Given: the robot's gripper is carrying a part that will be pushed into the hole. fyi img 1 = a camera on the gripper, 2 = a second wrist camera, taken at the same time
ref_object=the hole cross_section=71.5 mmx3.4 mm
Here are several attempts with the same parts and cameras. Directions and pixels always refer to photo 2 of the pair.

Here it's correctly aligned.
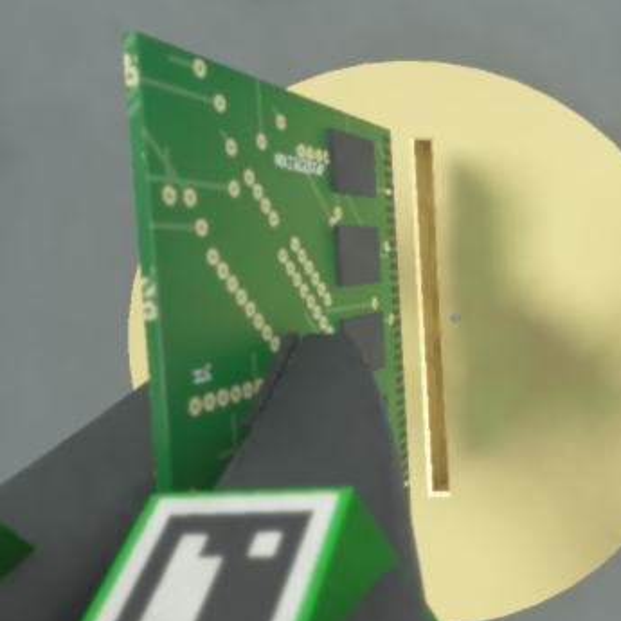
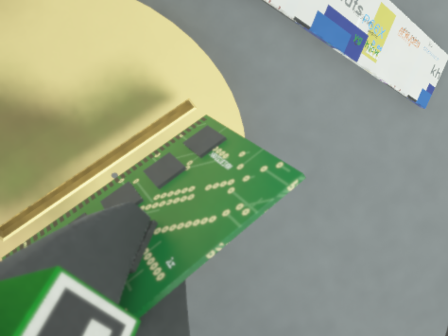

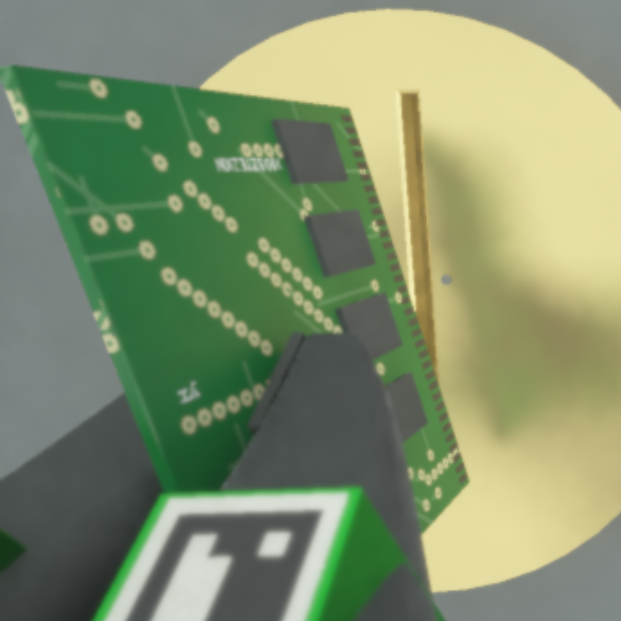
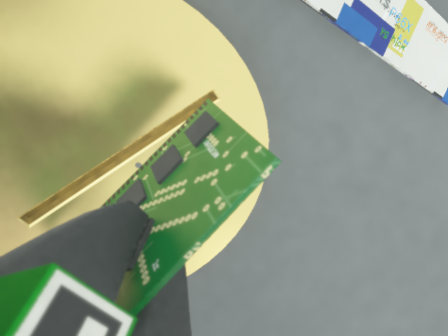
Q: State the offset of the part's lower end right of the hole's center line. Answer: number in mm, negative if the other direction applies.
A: -2.5
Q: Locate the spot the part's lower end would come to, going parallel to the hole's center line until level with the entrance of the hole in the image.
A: x=124, y=165
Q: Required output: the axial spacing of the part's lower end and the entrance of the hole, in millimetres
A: 12.8

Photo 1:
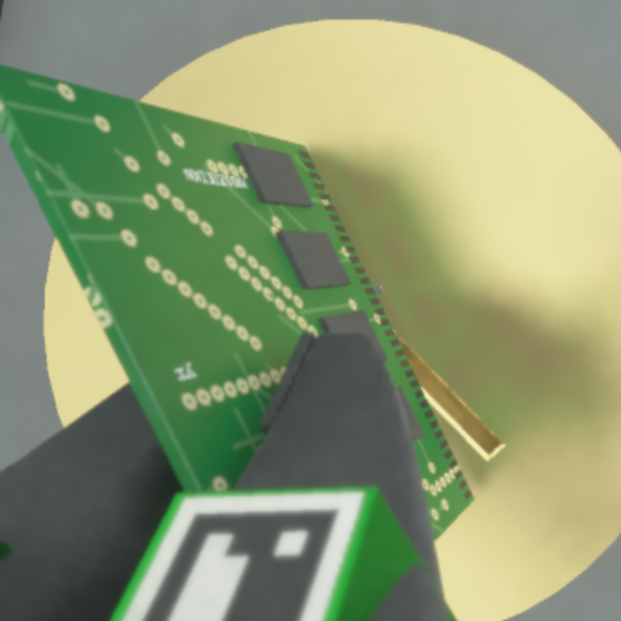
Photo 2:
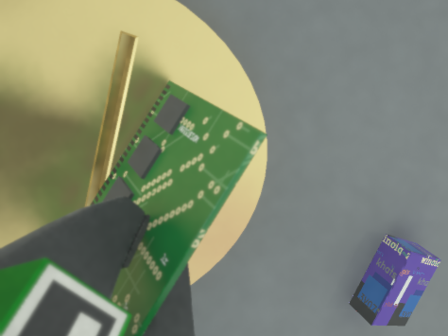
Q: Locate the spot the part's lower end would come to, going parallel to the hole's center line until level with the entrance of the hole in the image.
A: x=109, y=175
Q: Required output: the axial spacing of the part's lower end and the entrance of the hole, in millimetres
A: 1.5

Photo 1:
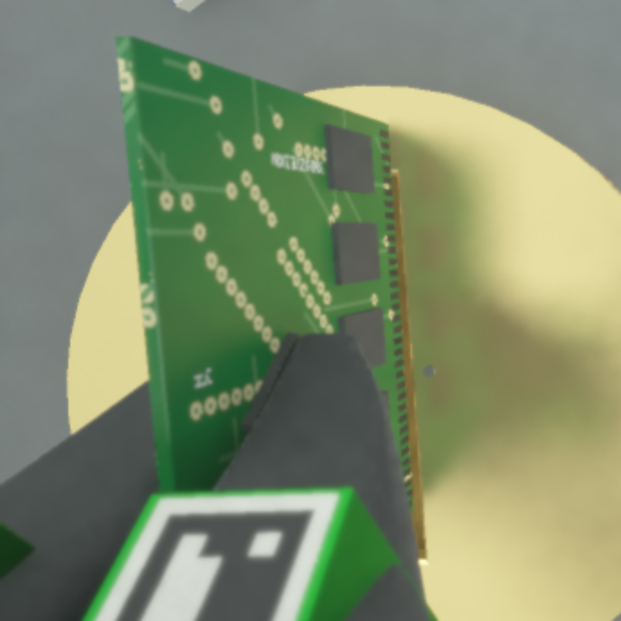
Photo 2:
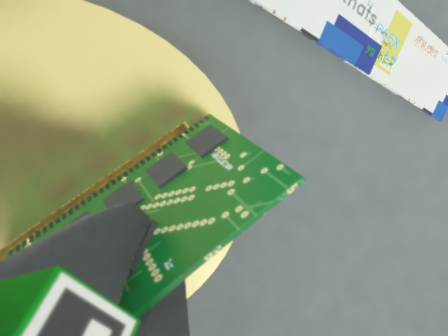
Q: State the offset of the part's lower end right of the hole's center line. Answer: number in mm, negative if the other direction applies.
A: 8.9
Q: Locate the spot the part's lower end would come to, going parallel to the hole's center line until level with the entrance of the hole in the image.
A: x=116, y=178
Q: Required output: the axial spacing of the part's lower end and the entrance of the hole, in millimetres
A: 0.9

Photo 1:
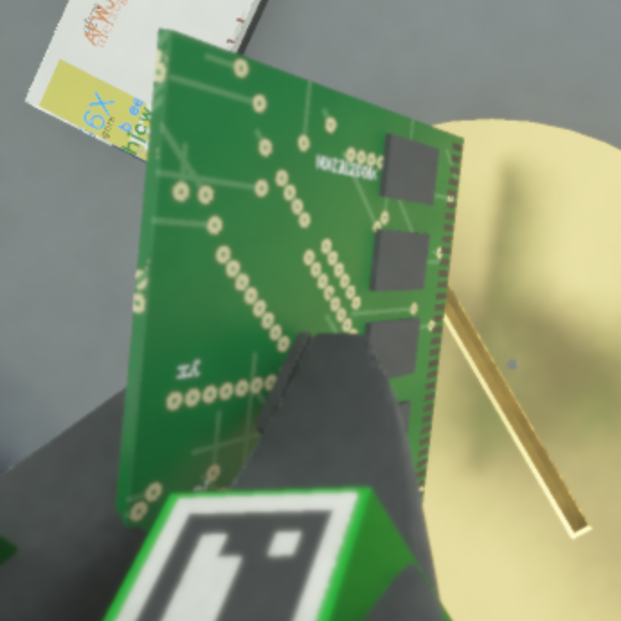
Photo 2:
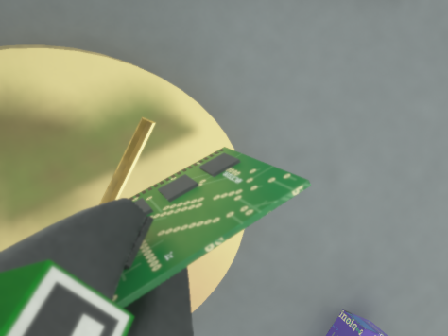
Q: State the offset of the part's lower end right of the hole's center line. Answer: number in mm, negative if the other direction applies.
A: 8.8
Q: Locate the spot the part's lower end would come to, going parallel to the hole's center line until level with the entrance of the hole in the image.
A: x=119, y=186
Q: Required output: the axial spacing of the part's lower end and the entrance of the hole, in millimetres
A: 14.2

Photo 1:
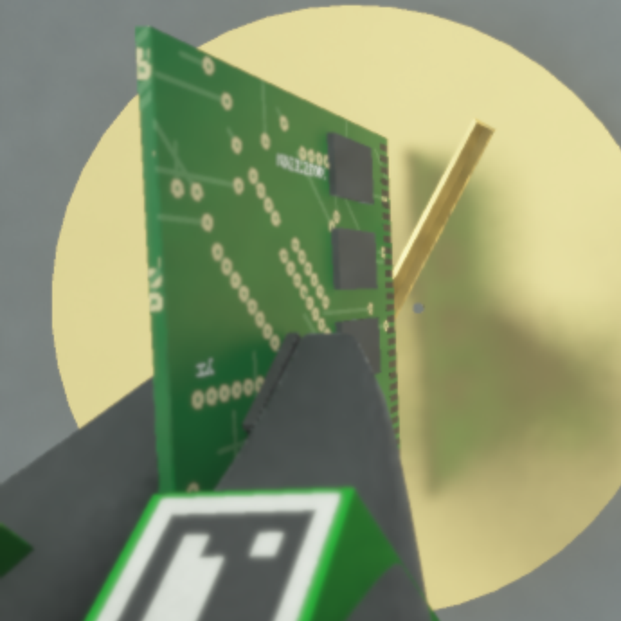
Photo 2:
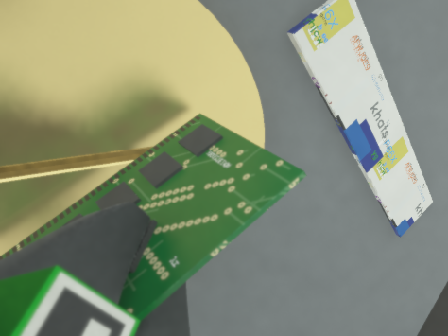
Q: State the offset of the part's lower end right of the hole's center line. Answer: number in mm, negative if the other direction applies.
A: -5.5
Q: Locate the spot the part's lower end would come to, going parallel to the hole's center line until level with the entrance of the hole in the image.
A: x=103, y=174
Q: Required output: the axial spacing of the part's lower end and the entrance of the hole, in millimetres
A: 6.5
